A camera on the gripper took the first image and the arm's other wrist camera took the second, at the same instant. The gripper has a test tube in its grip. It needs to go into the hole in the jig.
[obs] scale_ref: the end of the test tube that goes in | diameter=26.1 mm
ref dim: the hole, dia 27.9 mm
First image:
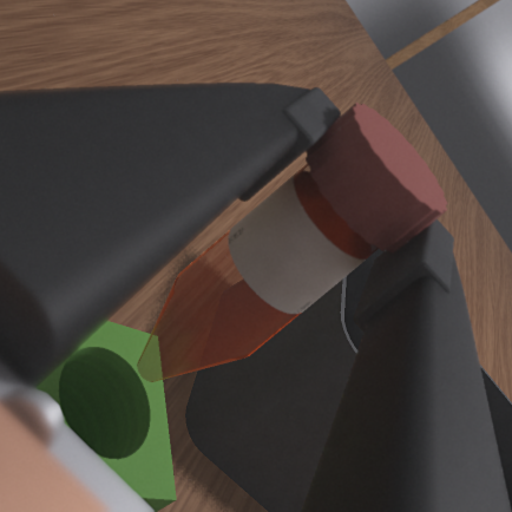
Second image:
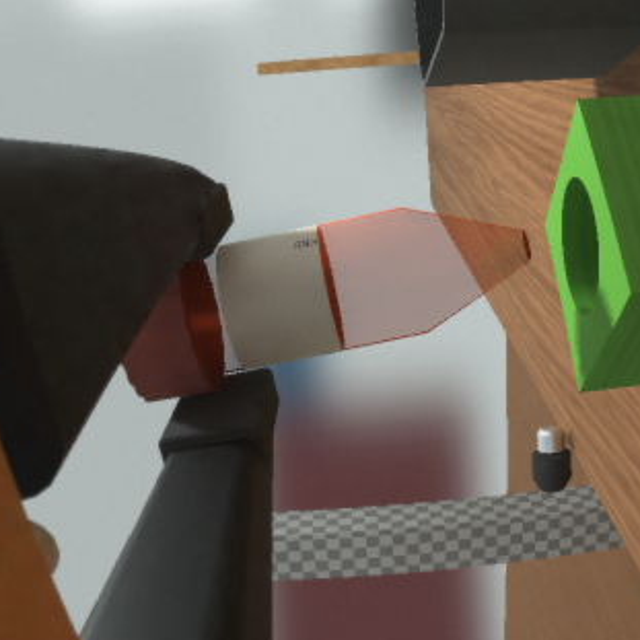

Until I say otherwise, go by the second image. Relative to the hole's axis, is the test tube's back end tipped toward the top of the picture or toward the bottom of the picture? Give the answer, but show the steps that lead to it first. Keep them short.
Tip at [526, 245]
50 mm back along its center line: [287, 296]
If it were straight, that would be at [281, 263]
The difference has a component of 33.2 px toward the bottom of the picture
At about 4.92 px/mm, that's 33.2 / 4.92 = 6.7 mm
Its back end leans asin(6.7 / 50) = 8° that way, so its tip points toward the top of the picture
Final answer: down

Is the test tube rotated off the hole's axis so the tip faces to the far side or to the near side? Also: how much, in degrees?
near side, 2°

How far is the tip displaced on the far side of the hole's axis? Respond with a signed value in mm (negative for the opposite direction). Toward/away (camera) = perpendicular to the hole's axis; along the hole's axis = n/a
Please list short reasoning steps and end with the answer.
The second image: tip at [526, 245], hole at [579, 245]
The first image: tip at [148, 370], hole at [107, 400]
Let g be the gap along the axis, d the offset away from the second image's camera, and s the offset downward in the second image
s ≈ -0.9 mm
In the second image it looks 10.7 mm out along the axis: 0.96 g + 0.26 d = 10.7
In the first image it looks -1.1 mm across the axis (down is positive): -0.45 d - 0.89 s = -1.1
Solving: g = 10.0 mm, d = 4.2 mm
Final answer: 4.2
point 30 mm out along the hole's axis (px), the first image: [208, 338]
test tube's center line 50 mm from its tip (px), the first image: [298, 243]
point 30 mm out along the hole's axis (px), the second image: [431, 257]
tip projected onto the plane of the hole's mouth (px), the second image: [573, 241]
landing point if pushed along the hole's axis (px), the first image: [115, 390]
